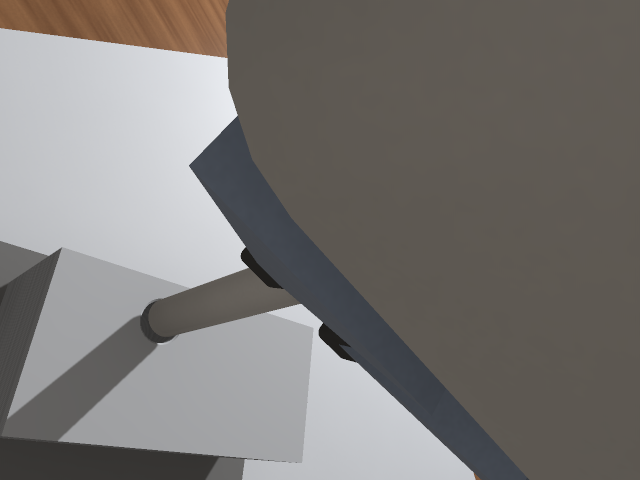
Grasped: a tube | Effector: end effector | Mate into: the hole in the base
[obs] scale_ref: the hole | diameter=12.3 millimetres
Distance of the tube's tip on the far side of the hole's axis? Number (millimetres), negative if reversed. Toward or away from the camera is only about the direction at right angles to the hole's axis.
-0.5
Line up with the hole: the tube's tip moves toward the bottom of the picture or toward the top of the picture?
down
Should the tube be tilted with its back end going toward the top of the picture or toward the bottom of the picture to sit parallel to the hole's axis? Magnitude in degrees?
0°
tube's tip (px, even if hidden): (164, 318)
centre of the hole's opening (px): (161, 321)
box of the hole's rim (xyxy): [141, 300, 181, 342]
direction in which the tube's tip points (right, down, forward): [-0.70, 0.26, 0.67]
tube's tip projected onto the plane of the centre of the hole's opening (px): (159, 319)
